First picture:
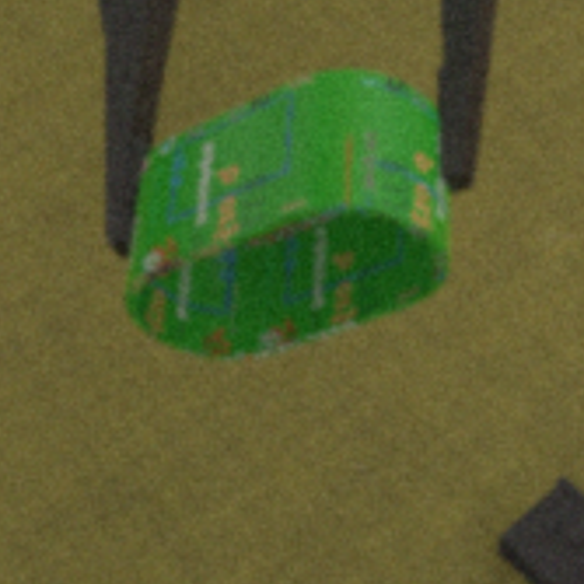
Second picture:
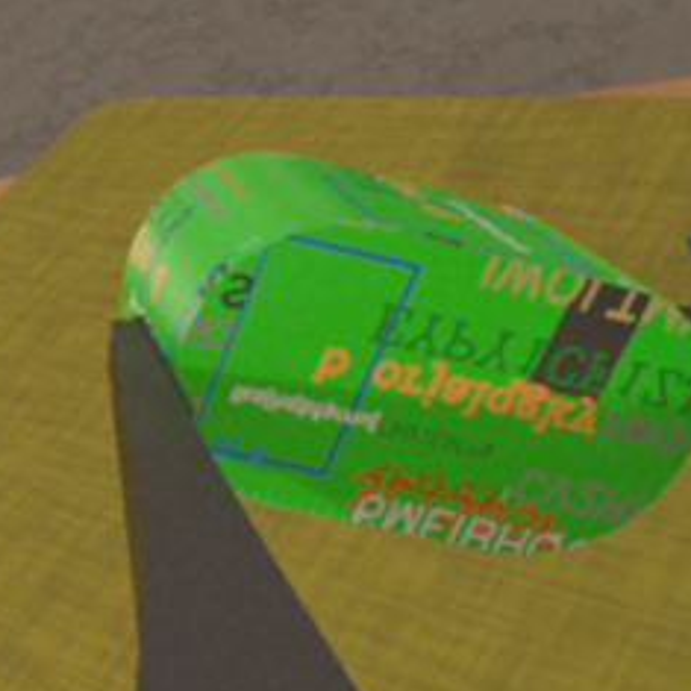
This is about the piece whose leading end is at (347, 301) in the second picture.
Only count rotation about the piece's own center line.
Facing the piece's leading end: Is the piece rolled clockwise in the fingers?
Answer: No
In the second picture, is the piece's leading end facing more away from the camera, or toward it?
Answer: Away
